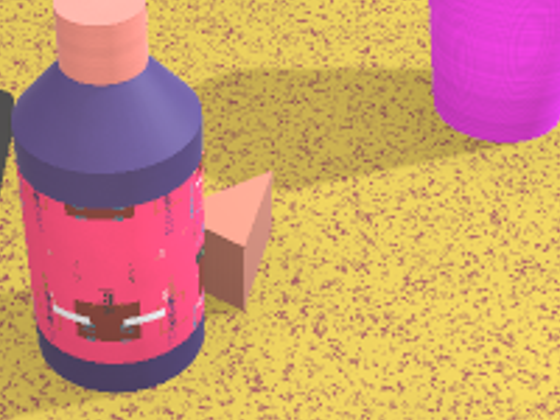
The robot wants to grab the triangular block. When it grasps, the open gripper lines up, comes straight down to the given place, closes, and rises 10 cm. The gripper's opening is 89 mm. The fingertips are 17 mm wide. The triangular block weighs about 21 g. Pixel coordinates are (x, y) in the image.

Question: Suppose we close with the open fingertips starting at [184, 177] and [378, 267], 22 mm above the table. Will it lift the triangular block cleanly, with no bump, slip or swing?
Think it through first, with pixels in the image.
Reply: Way in: clear.
The fingers overlap it by 10 mm from their tips.
Width at the pads: 15 mm
Once gripped, the pads press on it about 20° from head-on.
Weight: about 21 g
Center of mass: [229, 241], 14 mm horizontally from the middle of where it's gripped
The pads can hold that.
Answer: Yes
